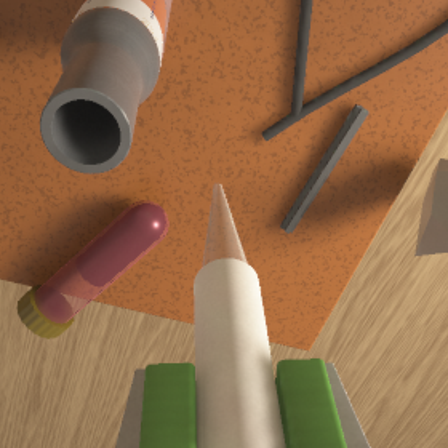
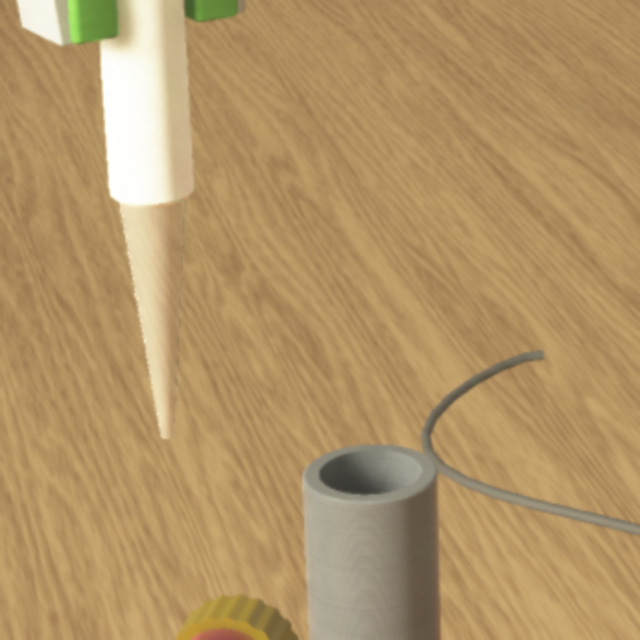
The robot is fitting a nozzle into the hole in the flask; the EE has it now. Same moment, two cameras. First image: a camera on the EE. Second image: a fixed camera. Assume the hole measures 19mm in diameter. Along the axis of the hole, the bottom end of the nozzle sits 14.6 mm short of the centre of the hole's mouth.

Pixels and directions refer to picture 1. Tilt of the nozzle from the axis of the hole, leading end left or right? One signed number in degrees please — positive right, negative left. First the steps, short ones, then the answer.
Leading end at (217, 186)
50 mm back along its center line: (227, 294)
If it were straight, that would be at (227, 294)
The difference has a component of 0.0 px right
At about 4.72 px/mm, that's 0.0 / 4.72 = 0.0 mm
Its rear end leans asin(0.0 / 50) = 0° that way
Final answer: 0

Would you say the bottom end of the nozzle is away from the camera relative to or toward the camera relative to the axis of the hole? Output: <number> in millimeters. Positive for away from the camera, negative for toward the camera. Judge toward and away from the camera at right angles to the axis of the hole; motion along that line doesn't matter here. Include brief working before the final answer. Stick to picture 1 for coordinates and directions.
Picture 1: leading end at (217, 186), hole at (86, 133)
Picture 2: leading end at (167, 436), hole at (370, 471)
Let g be the gap along the axis, d the offset away from picture 1's camera, and s the offset to the right in picture 1
s ≈ 37.1 mm
In picture 1 it looks -0.2 mm out along the axis: 0.4 g + 0.88 d - 0.24 s = -0.2
In picture 2 it looks 8.0 mm out along the axis: 0.9 g + 0.4 d - 0.17 s = 8.0
Solving: g = 14.4 mm, d = 3.3 mm
Final answer: +3.3

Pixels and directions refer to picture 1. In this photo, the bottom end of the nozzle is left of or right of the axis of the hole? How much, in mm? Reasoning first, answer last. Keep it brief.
Leading end at (217, 186), hole at (86, 133)
Gap along the axis ≈ 14.6 mm
Pushed straight in, it lands at (215, 164)
Its miss has a component of 132.1 px right
Scale that way ≈ 3.56 px/mm
Offset = 132.1 / 3.56 = 37.1 mm
Final answer: right, 37.1 mm
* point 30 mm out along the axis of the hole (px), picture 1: (69, 181)
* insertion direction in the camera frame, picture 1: [-0.10, -0.61, 0.79]
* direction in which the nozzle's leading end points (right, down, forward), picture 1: [-0.10, -0.61, 0.79]
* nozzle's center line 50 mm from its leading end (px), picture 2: (151, 171)
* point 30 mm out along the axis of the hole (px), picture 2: (365, 323)
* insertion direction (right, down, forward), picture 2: [-0.03, 0.94, 0.34]
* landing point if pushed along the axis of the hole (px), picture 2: (172, 510)

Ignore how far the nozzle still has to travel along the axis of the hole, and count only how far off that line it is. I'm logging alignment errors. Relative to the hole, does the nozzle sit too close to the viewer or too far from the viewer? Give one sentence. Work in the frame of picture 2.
It sits too close to the viewer.

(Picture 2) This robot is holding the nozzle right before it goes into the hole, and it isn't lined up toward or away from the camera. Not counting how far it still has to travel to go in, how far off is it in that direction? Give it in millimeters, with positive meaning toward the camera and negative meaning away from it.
+10.1 mm

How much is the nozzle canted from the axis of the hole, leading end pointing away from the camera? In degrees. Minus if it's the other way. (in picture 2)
0
